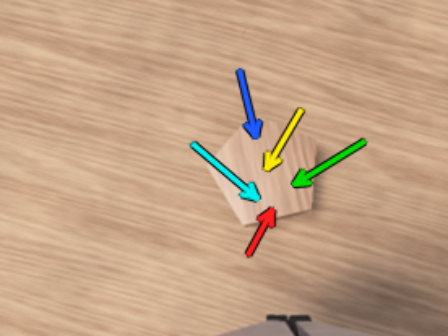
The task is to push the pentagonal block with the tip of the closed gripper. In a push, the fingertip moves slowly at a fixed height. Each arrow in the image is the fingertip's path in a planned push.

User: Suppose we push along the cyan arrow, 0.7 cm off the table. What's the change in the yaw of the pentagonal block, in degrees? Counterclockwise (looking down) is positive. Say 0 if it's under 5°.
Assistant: 50
